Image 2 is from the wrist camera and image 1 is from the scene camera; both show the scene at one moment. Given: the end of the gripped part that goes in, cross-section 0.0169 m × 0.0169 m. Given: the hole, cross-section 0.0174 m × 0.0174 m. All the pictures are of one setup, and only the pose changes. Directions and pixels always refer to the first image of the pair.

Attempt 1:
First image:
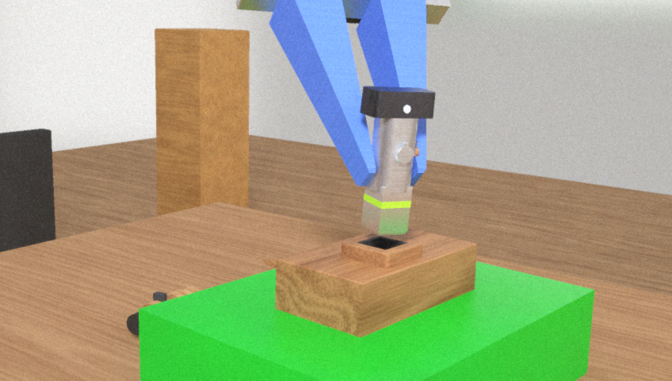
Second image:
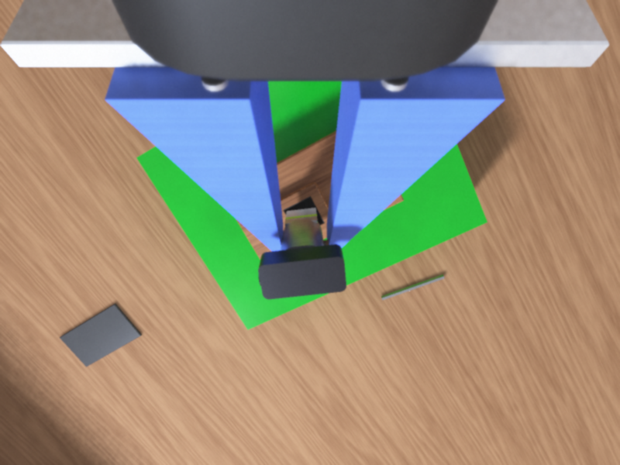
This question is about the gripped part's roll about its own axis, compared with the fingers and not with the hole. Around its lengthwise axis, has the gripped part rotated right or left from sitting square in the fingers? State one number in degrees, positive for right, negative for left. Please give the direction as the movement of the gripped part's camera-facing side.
7

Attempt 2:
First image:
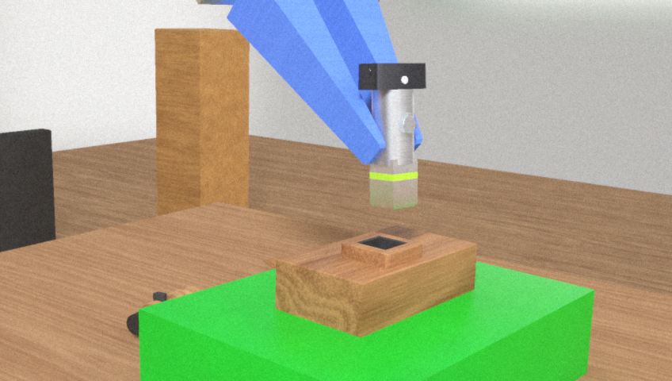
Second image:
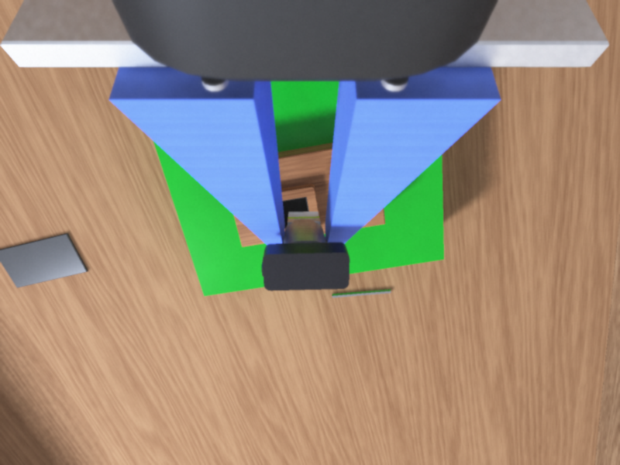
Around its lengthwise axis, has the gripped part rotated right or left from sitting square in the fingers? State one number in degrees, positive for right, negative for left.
1

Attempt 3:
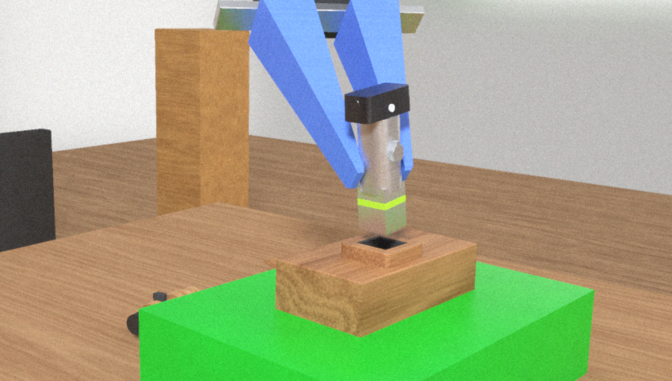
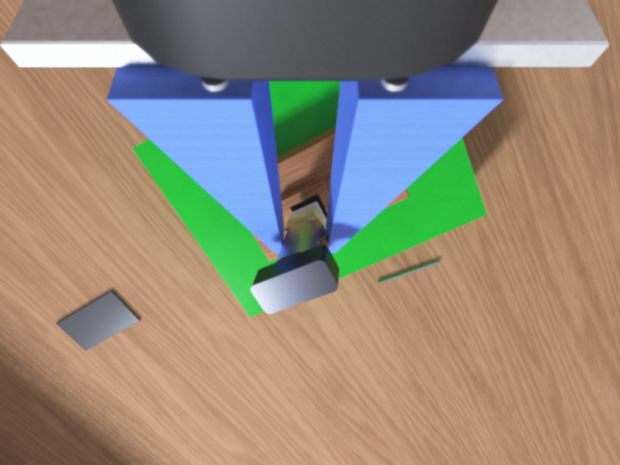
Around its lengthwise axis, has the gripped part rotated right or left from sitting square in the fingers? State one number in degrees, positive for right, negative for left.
27

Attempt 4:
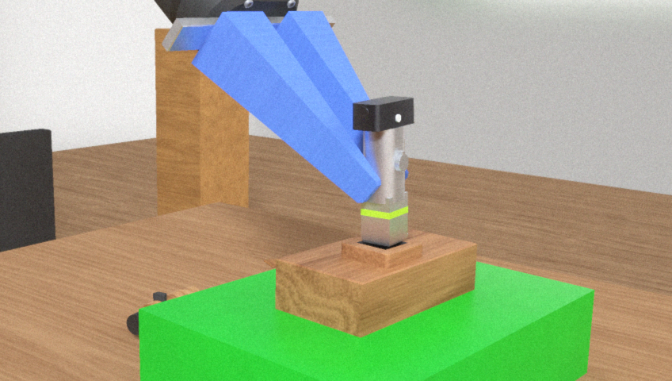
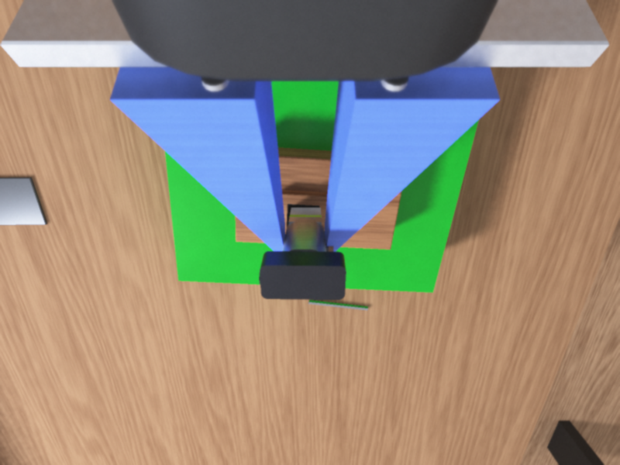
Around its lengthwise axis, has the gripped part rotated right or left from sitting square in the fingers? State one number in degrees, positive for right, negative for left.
0

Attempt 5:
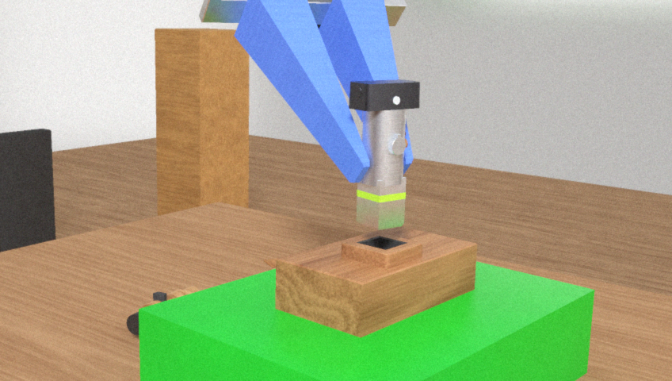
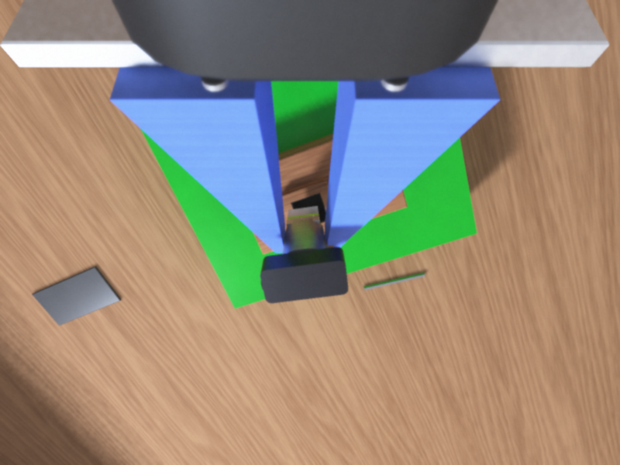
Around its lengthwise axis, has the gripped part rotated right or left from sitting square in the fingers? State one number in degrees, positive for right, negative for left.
8
